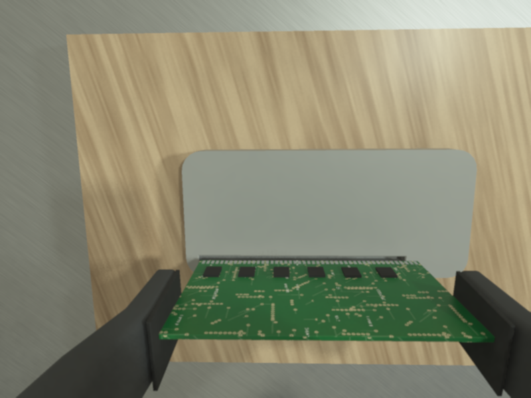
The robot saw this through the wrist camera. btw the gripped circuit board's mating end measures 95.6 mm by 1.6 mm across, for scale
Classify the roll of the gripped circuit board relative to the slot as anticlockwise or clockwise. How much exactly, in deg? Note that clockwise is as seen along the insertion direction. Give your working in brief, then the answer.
Across its leading end, its midline runs from (205, 262) to (411, 262)
Matched to the slot, that would run from (205, 262) to (411, 262)
So it's rolled about 0°
=> 0°

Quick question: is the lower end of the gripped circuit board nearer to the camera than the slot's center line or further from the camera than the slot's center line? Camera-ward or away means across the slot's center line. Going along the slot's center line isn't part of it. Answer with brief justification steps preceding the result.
Leading end at (307, 262), slot at (301, 259)
Gap along the axis ≈ 11.5 mm
Pushed straight in, it lands at (306, 253)
Its miss has a component of 4.8 px nearer to the camera
Scale that way ≈ 2.02 px/mm
Offset = 4.8 / 2.02 = 2.4 mm
=> nearer

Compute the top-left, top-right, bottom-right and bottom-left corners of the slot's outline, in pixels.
(201, 256), (402, 256), (402, 262), (201, 262)

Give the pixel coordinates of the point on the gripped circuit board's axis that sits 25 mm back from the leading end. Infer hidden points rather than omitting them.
(313, 285)

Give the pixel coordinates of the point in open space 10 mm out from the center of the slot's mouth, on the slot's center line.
(302, 267)

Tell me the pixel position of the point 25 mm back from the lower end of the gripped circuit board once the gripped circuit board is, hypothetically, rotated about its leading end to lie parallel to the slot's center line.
(312, 285)
